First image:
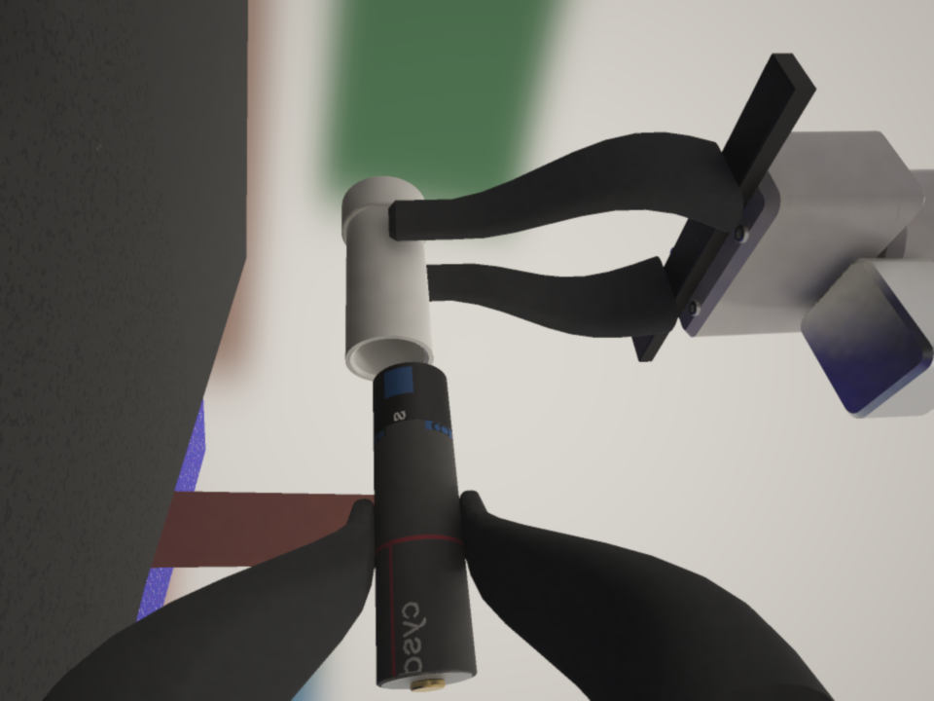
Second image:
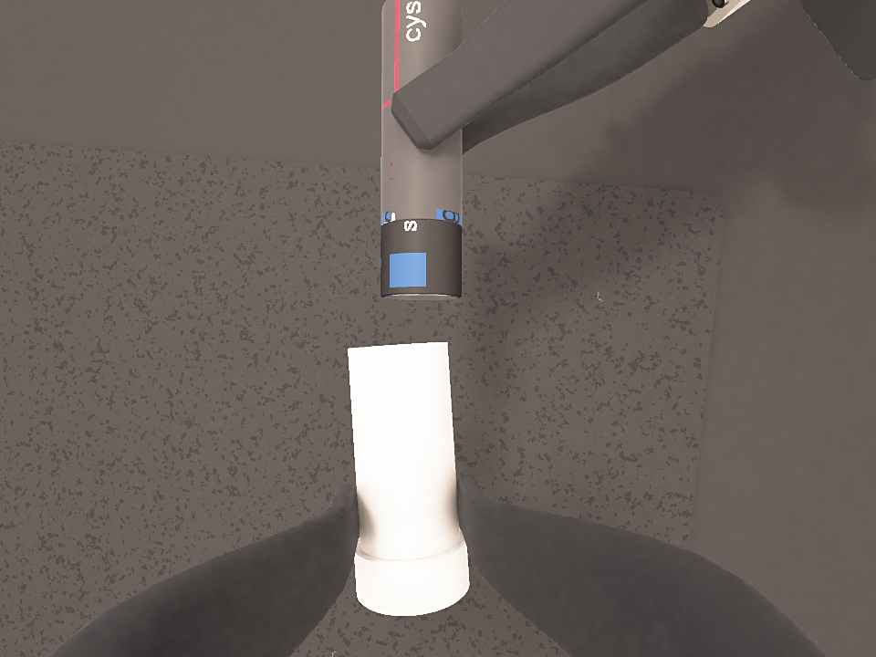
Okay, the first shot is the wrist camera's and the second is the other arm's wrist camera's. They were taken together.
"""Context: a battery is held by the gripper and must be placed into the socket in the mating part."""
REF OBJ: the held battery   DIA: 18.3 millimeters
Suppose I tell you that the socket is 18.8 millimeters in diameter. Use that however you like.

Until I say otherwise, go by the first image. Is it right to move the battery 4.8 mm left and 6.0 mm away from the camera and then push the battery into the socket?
No. Swing the battery's tail end 4 degrees away from the camera, pivoting on its tip. Then make that move, and guide it straight in.
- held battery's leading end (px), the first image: (410,382)
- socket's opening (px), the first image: (390,360)
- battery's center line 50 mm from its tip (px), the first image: (422,594)
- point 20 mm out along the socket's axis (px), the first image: (392,429)
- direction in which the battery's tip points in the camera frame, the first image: [-0.11, -0.80, 0.59]
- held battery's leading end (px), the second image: (421,297)
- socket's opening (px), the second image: (397,345)
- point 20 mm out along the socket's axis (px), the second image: (392,259)
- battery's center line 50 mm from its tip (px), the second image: (422,77)
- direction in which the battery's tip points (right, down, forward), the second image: [0.00, 1.00, -0.01]
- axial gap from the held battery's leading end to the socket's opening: 10.4 mm
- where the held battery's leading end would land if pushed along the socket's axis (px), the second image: (424,343)
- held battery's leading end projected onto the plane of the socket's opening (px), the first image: (407,347)
